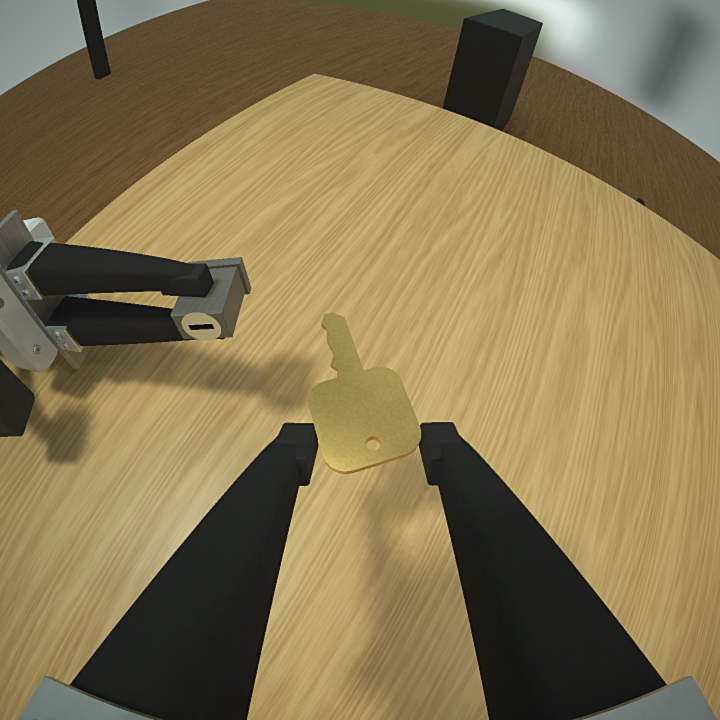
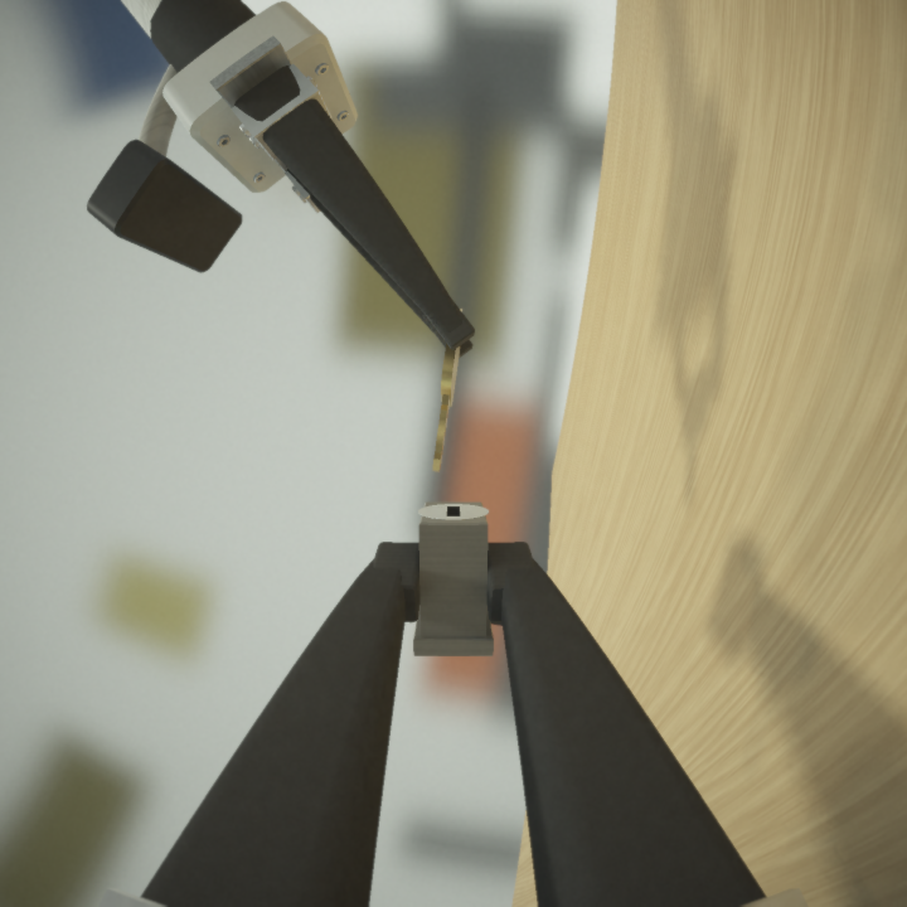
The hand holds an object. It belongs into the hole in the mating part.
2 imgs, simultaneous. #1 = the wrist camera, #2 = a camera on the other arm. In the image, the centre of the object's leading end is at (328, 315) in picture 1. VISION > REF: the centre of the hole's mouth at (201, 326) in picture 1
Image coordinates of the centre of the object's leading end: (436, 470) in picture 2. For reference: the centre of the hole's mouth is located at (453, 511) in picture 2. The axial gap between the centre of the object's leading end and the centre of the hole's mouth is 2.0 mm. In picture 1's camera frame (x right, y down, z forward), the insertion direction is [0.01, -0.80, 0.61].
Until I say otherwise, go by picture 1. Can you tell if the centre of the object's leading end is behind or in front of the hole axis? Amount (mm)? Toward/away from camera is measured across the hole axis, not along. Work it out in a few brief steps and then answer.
Picture 1: tip at (328, 315), hole at (201, 326)
Picture 2: tip at (436, 470), hole at (453, 511)
Let g be the gap along the axis, d the offset away from picture 1's camera, and s the offset to the right in picture 1
s ≈ 41.3 mm
In picture 1 it looks -16.6 mm out along the axis: 0.79 g + 0.61 d - 0.11 s = -16.6
In picture 2 it looks -5.3 mm across the axis (right is positive): 0.93 d + 0.37 s = -5.3
Solving: g = 1.8 mm, d = -22.1 mm
Final answer: in front, 22.1 mm
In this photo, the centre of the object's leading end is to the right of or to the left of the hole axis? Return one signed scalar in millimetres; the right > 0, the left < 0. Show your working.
Tip at (328, 315), hole at (201, 326)
Gap along the axis ≈ 2.0 mm
Pushed straight in, it lands at (328, 310)
Its miss has a component of 121.4 px to the right
Scale that way ≈ 2.94 px/mm
Offset = 121.4 / 2.94 = 41.3 mm
Final answer: 41.3
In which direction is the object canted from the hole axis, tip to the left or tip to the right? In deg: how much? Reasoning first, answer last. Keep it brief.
Tip at (328, 315)
50 mm back along its center line: (378, 462)
If it were straight, that would be at (318, 462)
The difference has a component of 61.9 px to the right
At about 3.76 px/mm, that's 61.9 / 3.76 = 16.5 mm
Its rear end leans asin(16.5 / 50) = 19° that way, so its tip points to the left
Final answer: left, 19°
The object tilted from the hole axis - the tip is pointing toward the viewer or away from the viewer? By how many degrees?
toward, 1°
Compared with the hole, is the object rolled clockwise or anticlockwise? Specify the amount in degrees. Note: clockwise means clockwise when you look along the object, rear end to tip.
clockwise, 1°
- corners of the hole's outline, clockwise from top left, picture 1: (188, 325), (212, 323), (214, 329), (190, 330)
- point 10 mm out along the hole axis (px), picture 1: (194, 348)
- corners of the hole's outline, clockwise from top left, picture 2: (447, 506), (459, 506), (460, 516), (446, 516)
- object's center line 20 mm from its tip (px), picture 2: (444, 408)
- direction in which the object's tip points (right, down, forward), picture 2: [-0.13, 0.97, -0.20]
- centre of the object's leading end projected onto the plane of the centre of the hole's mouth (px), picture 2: (436, 477)
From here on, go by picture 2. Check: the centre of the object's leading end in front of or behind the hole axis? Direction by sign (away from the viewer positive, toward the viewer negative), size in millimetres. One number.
46.8
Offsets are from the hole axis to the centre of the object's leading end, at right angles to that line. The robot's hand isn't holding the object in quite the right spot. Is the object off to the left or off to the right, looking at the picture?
It's off to the left.
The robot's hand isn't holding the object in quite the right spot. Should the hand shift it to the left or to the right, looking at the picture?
It should shift it to the right.
